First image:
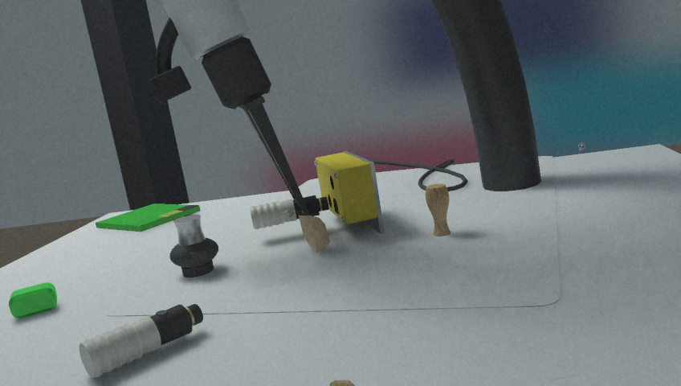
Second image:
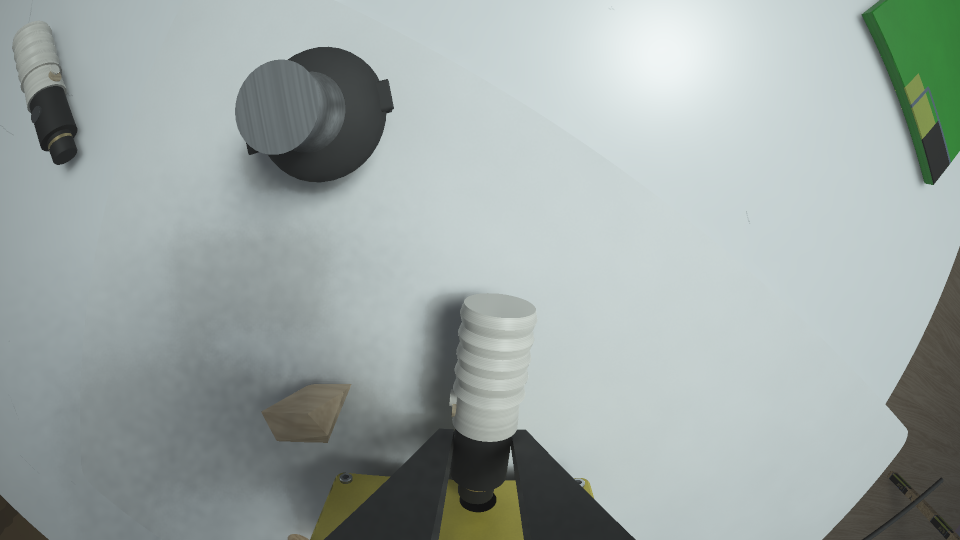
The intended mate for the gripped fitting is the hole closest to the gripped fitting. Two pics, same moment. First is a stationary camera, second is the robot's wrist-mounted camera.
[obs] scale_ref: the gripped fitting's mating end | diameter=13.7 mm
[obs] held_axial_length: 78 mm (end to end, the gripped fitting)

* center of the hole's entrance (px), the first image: (329, 201)
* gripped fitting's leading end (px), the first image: (327, 202)
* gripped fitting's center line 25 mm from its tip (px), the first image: (303, 207)
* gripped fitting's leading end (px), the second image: (475, 492)
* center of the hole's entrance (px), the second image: (478, 499)
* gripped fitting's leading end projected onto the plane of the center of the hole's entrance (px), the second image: (475, 497)
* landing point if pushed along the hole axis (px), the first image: (330, 202)
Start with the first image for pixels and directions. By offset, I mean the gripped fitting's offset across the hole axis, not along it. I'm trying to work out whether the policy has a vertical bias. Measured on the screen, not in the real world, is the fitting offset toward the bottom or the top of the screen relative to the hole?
Bottom
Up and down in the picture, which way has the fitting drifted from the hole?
Down
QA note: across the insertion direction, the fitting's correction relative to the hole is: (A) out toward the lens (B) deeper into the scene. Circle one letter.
B
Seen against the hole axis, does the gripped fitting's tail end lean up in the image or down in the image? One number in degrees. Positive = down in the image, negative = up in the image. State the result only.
0
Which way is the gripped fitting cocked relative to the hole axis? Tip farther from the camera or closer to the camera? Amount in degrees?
6° closer
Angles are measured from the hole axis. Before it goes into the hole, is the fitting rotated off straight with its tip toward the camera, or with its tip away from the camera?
It's rotated with its tip toward the camera.
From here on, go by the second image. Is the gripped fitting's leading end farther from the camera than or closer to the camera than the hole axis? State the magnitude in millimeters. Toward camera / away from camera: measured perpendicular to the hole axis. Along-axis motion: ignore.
1 mm farther
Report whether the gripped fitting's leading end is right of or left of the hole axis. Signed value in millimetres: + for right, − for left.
-1
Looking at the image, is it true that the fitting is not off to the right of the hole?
Yes
